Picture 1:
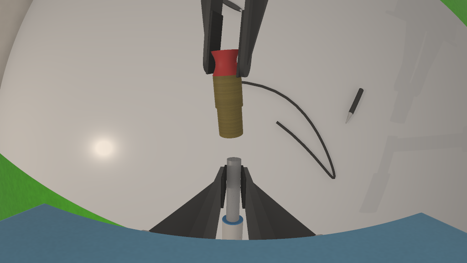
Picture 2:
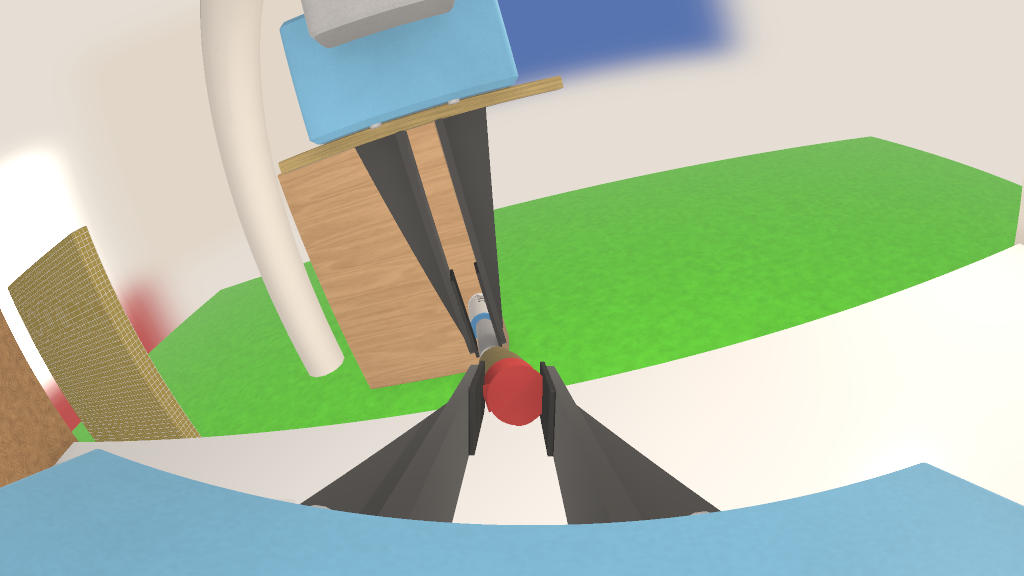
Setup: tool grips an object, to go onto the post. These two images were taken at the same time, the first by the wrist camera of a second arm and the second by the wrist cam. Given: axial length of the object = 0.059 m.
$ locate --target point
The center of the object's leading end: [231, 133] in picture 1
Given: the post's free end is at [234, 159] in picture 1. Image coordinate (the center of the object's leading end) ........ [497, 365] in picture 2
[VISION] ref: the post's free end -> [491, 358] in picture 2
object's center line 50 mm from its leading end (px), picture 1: [226, 63]
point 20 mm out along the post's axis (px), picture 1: [234, 133]
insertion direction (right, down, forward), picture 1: [-0.02, 0.99, 0.16]
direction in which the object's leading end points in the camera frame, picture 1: [0.06, 0.94, 0.34]
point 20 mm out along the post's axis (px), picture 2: [494, 373]
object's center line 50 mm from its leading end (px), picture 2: [514, 389]
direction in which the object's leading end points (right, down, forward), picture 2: [-0.15, 0.01, 0.99]
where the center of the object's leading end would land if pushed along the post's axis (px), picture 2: [494, 350]
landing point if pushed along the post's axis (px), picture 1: [230, 160]
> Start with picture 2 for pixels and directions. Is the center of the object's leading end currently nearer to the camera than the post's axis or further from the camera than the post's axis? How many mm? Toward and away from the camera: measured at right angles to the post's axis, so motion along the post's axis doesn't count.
nearer, 3.3 mm
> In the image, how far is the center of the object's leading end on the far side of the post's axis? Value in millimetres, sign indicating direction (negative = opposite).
-3.3
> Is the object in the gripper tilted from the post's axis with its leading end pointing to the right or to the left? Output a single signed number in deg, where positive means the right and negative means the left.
-4
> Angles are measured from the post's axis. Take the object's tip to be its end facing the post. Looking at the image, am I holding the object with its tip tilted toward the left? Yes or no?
Yes
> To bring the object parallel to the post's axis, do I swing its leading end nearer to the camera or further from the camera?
nearer
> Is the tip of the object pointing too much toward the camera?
No
